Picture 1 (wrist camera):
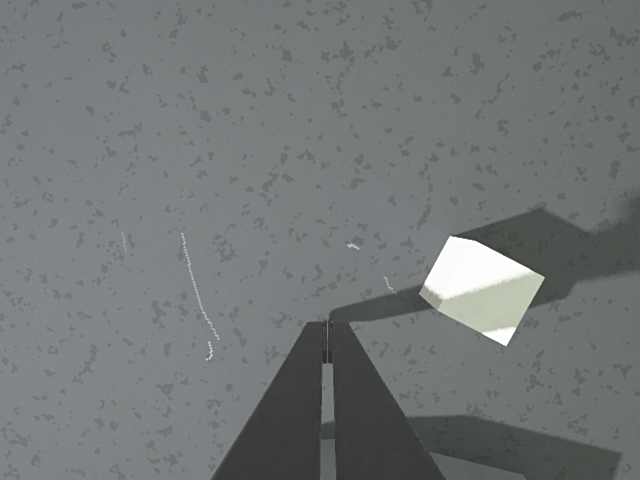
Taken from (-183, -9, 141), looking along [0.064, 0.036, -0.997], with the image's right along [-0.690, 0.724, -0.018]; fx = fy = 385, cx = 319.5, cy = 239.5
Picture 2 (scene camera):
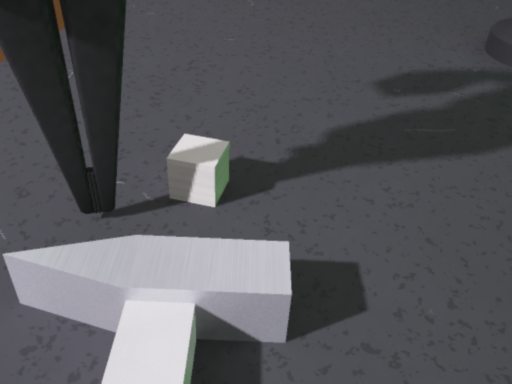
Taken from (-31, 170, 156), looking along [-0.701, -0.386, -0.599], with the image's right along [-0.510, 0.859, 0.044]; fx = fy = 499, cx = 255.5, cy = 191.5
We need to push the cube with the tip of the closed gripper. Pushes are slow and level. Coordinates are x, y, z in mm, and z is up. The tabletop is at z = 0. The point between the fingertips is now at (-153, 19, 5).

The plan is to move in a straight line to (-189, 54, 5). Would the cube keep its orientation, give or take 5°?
No
